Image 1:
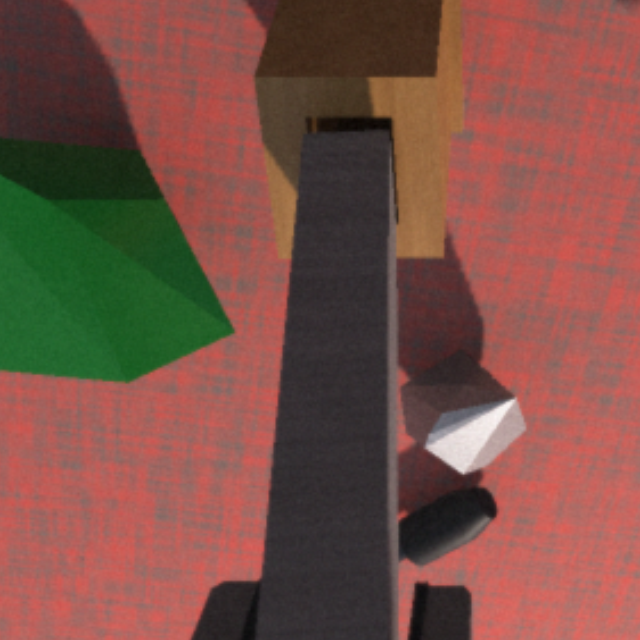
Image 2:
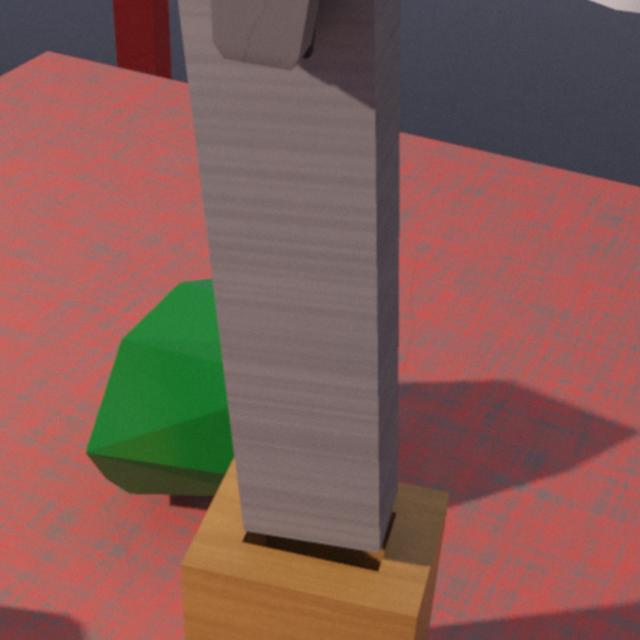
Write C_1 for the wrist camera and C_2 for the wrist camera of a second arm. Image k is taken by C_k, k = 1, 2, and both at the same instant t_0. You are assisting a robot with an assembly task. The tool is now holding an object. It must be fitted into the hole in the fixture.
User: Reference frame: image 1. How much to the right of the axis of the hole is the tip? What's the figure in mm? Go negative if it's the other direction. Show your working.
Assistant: Tip at (351, 184), hole at (353, 172)
Gap along the axis ≈ 3.2 mm
Pushed straight in, it lands at (353, 171)
Its miss has a component of 0.2 px to the left
Scale that way ≈ 6.77 px/mm
Offset = 0.2 / 6.77 = 0.0 mm
So: 0.0
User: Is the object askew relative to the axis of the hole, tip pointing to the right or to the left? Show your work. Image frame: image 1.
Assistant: Tip at (351, 184)
50 mm back along its center line: (340, 454)
If it were straight, that would be at (308, 435)
The difference has a component of 35.4 px to the right
At about 8.79 px/mm, that's 35.4 / 8.79 = 4.0 mm
Its rear end leans asin(4.0 / 50) = 5° that way, so its tip points to the left
So: left
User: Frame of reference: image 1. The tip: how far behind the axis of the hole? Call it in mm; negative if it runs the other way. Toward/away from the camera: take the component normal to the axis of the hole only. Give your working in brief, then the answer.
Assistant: Image 1: tip at (351, 184), hole at (353, 172)
Image 2: tip at (321, 510), hole at (320, 527)
Let g be the gap along the axis, d the offset away from image 1's camera, and s the offset to the right in image 1
s ≈ 0.0 mm
In image 1 it looks 1.8 mm out along the axis: 0.58 g + 0.82 d = 1.8
In image 2 it looks 0.0 mm across the axis (right is positive): -0.91 d - 0.41 s = 0.0
Solving: g = 3.1 mm, d = 0.0 mm
So: 0.0
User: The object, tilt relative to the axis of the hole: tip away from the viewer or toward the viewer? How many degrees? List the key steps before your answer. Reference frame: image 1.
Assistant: Tip at (351, 184)
50 mm back along its center line: (340, 454)
If it were straight, that would be at (308, 435)
The difference has a component of 16.0 px away from the viewer
At about 6.04 px/mm, that's 16.0 / 6.04 = 2.6 mm
Its rear end leans asin(2.6 / 50) = 3° that way, so its tip points toward the viewer
So: 3° toward
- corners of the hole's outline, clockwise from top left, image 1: (305, 116), (392, 116), (399, 224), (317, 224)
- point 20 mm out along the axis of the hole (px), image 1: (339, 255)
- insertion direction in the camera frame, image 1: [-0.04, -0.56, 0.82]
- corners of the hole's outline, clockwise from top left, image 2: (267, 485), (396, 512), (378, 571), (241, 542)
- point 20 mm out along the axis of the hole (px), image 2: (326, 416)
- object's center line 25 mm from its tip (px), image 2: (313, 371)
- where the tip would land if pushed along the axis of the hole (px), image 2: (320, 527)
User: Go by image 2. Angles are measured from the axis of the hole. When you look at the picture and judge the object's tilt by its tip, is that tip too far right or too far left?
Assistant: The tip is too far right.
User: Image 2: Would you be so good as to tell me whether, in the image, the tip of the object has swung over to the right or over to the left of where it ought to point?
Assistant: It has swung 5° over to the right.
